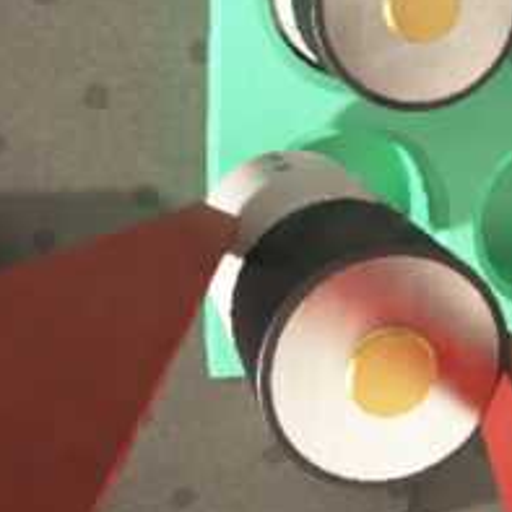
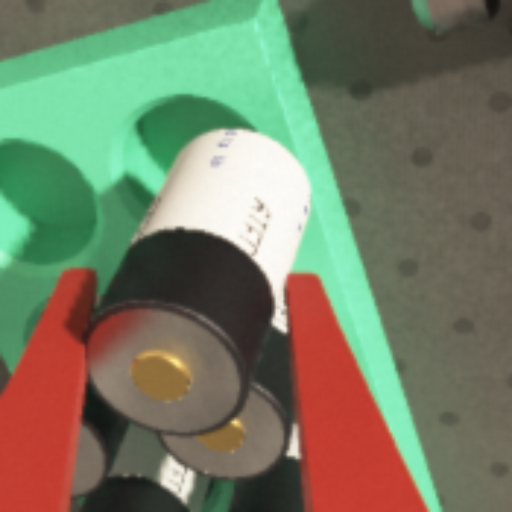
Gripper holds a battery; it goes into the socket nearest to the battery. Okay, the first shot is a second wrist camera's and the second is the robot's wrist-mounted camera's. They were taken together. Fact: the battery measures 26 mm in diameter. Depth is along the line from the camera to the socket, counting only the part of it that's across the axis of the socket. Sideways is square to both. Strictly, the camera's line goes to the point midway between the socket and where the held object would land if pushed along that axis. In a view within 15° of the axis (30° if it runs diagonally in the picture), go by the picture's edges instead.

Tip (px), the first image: (286, 236)
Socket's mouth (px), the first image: (350, 223)
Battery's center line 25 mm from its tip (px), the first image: (327, 290)
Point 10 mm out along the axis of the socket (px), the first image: (364, 242)
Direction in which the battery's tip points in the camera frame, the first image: [-0.26, -0.22, 0.94]
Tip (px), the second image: (240, 191)
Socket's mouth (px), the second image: (191, 173)
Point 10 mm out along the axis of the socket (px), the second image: (179, 198)
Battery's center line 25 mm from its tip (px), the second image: (205, 272)
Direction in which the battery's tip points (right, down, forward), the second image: [0.28, -0.58, 0.76]
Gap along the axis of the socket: 10.3 mm
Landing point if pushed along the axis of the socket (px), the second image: (249, 165)
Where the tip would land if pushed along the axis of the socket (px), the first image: (278, 216)
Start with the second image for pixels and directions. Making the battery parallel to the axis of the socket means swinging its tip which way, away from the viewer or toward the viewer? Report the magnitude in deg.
Away, 4 degrees
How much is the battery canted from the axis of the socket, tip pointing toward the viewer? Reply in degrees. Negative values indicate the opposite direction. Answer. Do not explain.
4
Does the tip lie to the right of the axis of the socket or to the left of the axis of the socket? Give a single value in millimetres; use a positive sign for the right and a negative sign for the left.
9.8
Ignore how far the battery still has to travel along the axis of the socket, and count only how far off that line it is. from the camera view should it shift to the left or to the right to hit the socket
to the left
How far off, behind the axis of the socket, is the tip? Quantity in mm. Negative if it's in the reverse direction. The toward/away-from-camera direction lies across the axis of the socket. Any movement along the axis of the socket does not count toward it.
-6.5
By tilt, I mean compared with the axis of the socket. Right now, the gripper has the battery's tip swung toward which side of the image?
Right
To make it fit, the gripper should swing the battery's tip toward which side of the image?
Left
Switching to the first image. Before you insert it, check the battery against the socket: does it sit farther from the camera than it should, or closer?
Closer
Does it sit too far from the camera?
No.
